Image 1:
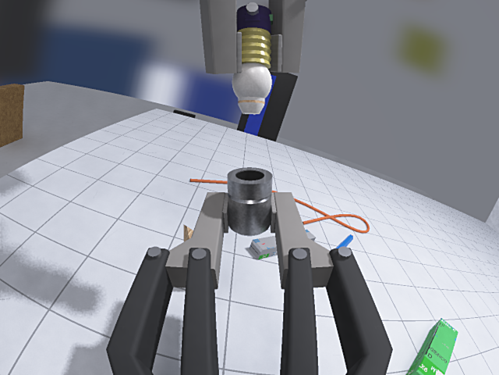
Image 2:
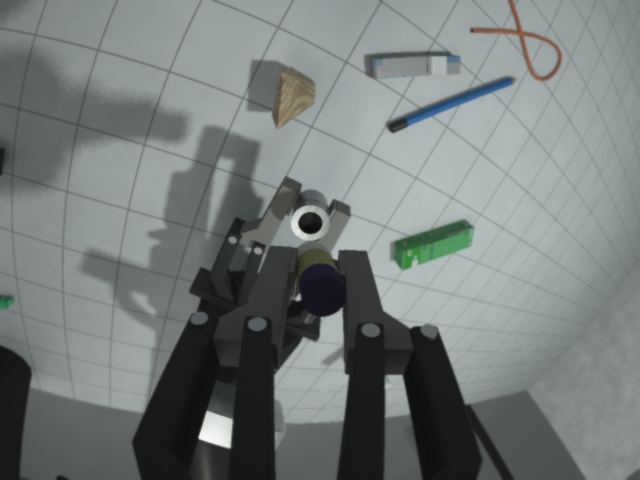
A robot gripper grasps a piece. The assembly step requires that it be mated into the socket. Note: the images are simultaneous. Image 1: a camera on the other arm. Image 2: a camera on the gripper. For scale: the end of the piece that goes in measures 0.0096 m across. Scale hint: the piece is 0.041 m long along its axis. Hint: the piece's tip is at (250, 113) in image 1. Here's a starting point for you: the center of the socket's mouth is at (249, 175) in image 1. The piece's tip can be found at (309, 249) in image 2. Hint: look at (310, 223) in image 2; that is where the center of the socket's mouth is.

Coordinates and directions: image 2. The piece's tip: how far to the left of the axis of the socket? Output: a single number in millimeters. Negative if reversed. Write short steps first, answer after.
Tip at (309, 249), socket at (310, 223)
Gap along the axis ≈ 24.3 mm
Pushed straight in, it lands at (310, 224)
Its miss has a component of 0.1 px to the left
Scale that way ≈ 2.14 px/mm
Offset = 0.1 / 2.14 = 0.0 mm
So: 0.0

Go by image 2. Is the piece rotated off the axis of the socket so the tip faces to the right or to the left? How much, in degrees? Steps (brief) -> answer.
Tip at (309, 249)
30 mm back along its center line: (319, 281)
If it were straight, that would be at (309, 295)
The difference has a component of 9.8 px to the right
At about 3.14 px/mm, that's 9.8 / 3.14 = 3.1 mm
Its tail end leans asin(3.1 / 30) = 6° that way, so its tip points to the left
So: Left, 6°

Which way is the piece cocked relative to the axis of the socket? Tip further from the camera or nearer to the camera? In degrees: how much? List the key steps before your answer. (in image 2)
Tip at (309, 249)
30 mm back along its center line: (319, 281)
If it were straight, that would be at (309, 295)
The difference has a component of 13.5 px nearer to the camera
At about 2.52 px/mm, that's 13.5 / 2.52 = 5.4 mm
Its tail end leans asin(5.4 / 30) = 10° that way, so its tip points further from the camera
So: Further, 10°
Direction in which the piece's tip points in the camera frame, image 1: [-0.03, 0.98, 0.22]
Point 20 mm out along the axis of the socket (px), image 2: (309, 243)
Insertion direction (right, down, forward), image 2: [-0.02, -0.47, 0.88]
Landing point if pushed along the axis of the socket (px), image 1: (250, 175)
